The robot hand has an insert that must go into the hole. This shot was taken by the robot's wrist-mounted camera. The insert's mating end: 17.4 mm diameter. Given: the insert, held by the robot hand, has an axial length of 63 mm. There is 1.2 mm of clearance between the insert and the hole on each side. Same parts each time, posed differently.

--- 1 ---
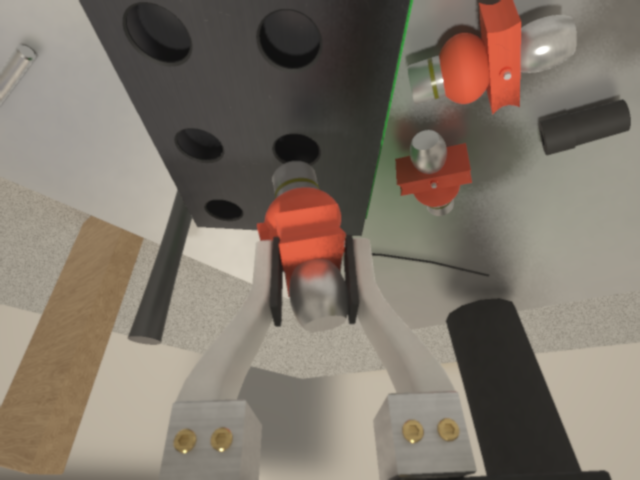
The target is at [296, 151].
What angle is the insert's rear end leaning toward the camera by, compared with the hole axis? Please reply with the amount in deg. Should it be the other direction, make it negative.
+3
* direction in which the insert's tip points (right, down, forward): [-0.20, -0.84, 0.50]
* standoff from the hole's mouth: 18 mm

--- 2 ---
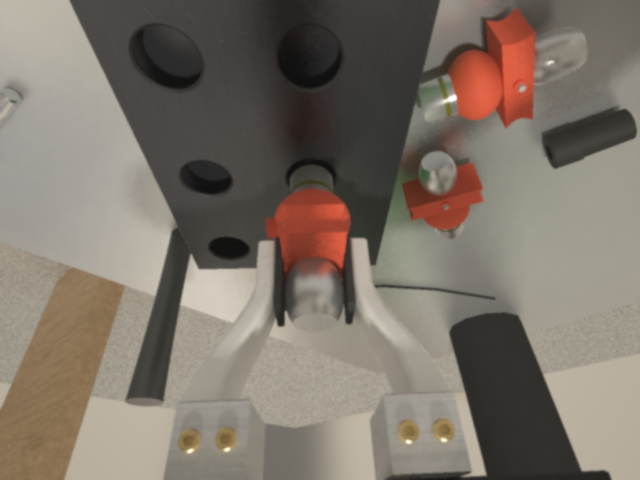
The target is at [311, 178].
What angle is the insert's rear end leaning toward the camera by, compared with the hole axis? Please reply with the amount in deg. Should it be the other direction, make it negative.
0
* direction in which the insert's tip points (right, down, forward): [-0.04, -0.81, 0.59]
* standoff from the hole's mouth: 1 mm

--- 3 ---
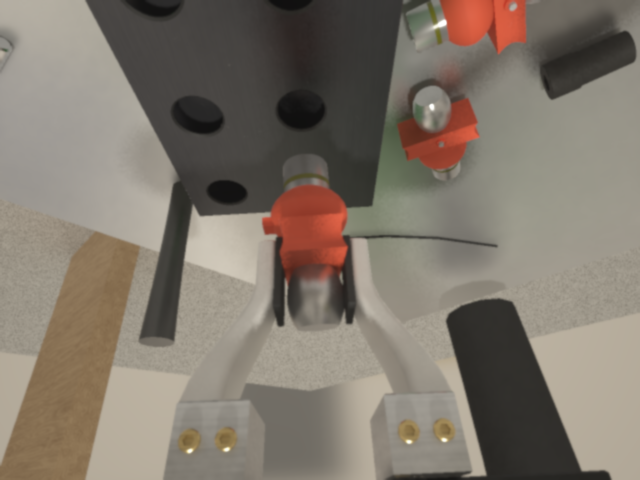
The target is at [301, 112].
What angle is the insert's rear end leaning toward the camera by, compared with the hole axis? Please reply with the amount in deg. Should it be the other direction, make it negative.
-9
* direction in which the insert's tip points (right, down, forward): [-0.09, -0.92, 0.38]
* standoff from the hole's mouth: 25 mm

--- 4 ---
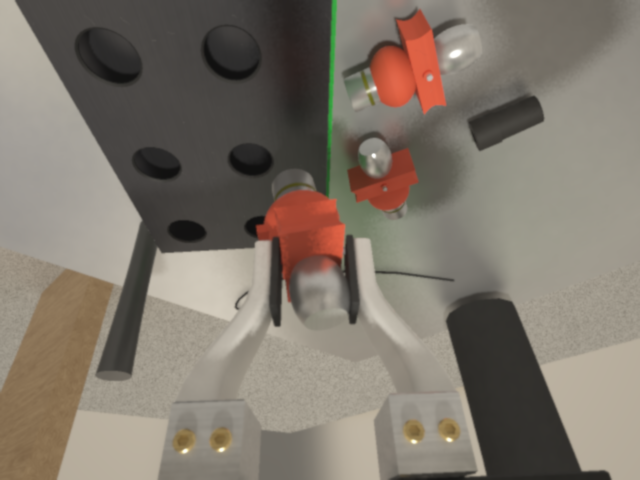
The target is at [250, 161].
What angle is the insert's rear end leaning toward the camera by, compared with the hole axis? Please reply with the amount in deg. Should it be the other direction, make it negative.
+3
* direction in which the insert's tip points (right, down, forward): [-0.22, -0.76, 0.61]
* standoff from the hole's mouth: 25 mm

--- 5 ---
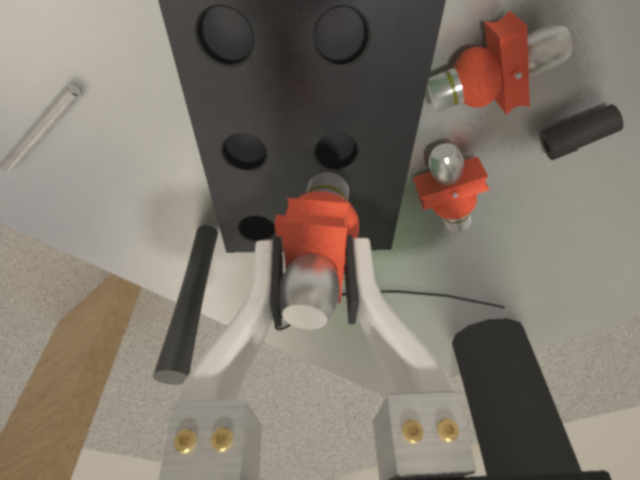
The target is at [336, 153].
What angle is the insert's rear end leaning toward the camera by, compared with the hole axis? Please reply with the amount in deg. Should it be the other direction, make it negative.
+1
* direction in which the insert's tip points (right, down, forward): [0.12, -0.72, 0.68]
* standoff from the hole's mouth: 26 mm

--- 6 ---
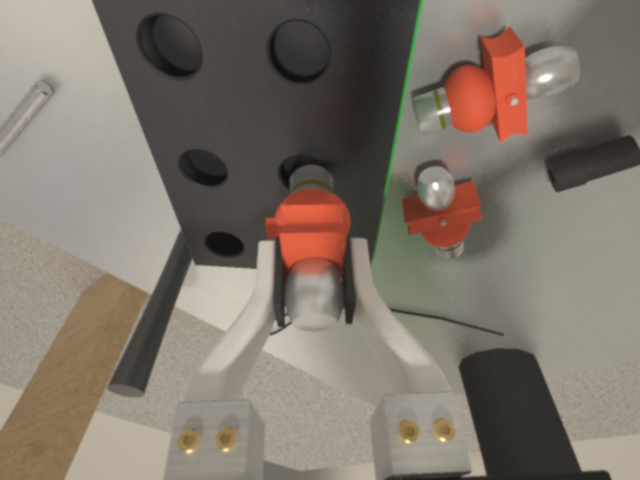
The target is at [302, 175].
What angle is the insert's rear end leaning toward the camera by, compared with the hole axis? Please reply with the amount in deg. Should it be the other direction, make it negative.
-5
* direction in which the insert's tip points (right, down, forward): [-0.04, -0.81, 0.59]
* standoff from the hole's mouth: 6 mm

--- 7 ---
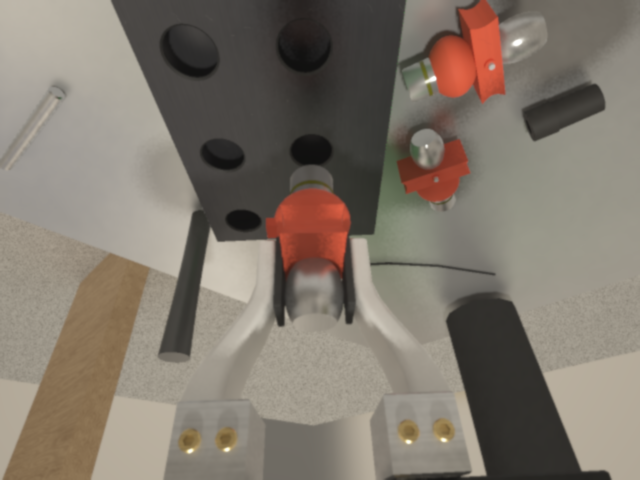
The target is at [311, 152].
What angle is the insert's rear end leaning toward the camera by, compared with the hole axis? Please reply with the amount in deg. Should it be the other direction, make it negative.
0
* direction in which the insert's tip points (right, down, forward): [-0.04, -0.81, 0.59]
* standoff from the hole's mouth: 30 mm

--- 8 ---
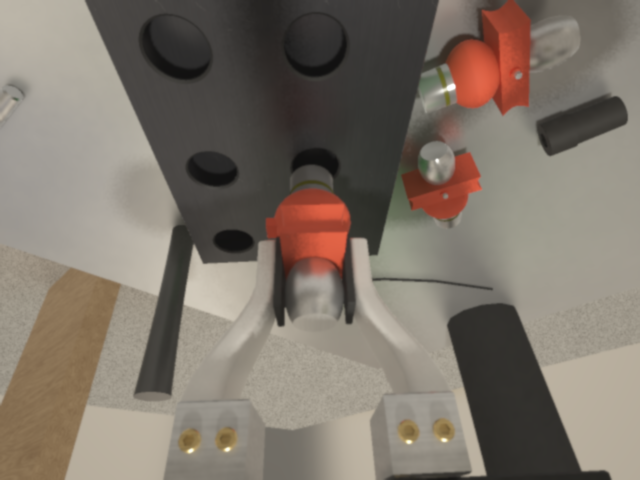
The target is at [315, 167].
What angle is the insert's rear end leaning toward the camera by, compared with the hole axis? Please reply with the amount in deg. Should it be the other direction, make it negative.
0
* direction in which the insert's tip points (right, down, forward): [-0.04, -0.81, 0.59]
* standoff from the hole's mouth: 7 mm
